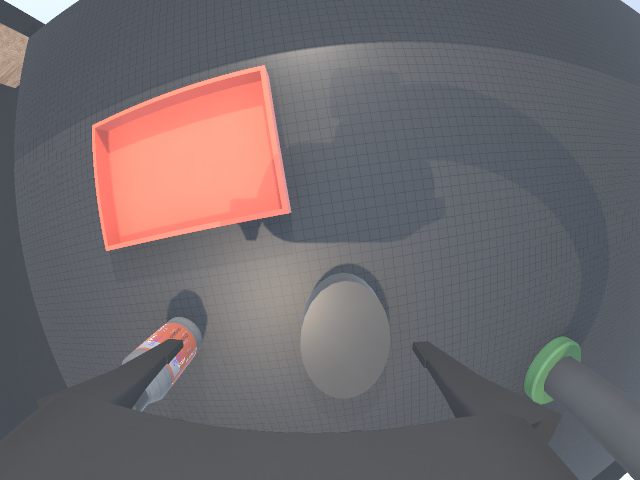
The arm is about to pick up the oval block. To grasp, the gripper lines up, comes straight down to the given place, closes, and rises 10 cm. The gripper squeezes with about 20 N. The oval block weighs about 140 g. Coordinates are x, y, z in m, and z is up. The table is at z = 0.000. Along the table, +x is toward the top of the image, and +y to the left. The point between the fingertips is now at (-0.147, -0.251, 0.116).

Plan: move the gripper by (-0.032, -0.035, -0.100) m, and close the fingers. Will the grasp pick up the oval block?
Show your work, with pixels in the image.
Open fingertips: (279, 324) and (410, 321)
Their height above the table: 0.015 m
Way in: clear.
The fingers overlap it by 0.010 m from their tips.
Width at the pads: 0.069 m
Once gripped, the pads press on it about 5° from head-on.
Weight: about 140 g
Center of mass: (344, 338), 0.015 m horizontally from the middle of where it's gripped
The pads can hold that.
Answer: Yes.
